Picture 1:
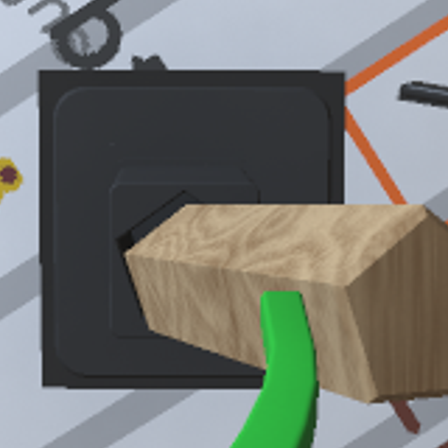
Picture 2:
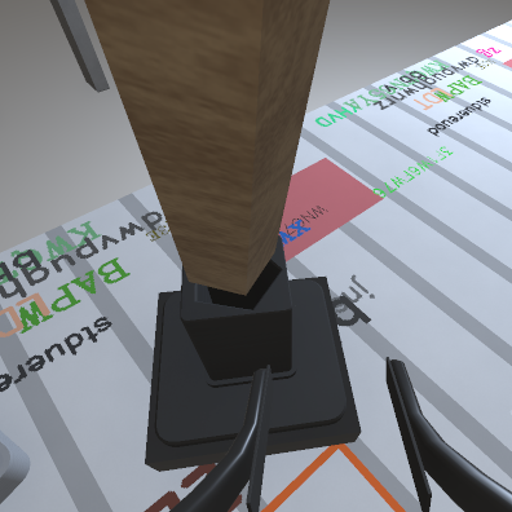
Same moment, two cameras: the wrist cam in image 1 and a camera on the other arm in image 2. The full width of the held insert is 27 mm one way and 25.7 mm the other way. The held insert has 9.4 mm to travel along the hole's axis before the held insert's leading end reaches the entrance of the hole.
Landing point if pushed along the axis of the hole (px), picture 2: (232, 274)
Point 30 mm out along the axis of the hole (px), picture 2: (219, 201)
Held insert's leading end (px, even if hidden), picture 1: (185, 272)

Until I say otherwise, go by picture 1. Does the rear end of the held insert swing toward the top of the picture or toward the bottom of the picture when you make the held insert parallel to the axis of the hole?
Down

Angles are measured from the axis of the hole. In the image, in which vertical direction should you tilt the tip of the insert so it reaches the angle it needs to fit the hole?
Up
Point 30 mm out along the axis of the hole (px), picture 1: (186, 285)
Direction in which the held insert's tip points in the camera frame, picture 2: [-0.18, 0.28, 0.94]
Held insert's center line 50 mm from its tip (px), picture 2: (219, 135)

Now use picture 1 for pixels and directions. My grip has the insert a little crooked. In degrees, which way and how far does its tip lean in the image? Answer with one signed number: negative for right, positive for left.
17.1°

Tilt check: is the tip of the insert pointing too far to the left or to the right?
left
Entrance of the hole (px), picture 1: (184, 261)
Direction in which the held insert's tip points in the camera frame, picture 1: [-0.29, 0.03, 0.96]

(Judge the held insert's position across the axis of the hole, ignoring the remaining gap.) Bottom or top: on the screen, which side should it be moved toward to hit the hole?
top
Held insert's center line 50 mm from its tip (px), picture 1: (275, 288)
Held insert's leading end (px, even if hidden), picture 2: (227, 255)
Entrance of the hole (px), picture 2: (234, 274)
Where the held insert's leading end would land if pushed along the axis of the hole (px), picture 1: (184, 265)

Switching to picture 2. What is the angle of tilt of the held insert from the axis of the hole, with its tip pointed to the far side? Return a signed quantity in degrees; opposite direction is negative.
17.7
